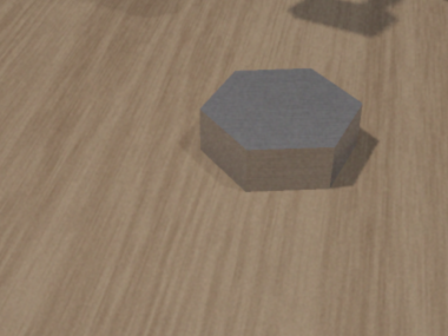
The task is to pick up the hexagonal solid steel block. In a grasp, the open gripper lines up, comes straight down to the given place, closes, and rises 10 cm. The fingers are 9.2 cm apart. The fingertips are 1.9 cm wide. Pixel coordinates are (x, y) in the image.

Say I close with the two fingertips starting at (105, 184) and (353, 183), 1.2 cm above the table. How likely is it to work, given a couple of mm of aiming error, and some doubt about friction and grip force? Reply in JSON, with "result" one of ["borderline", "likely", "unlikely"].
{"result": "unlikely"}
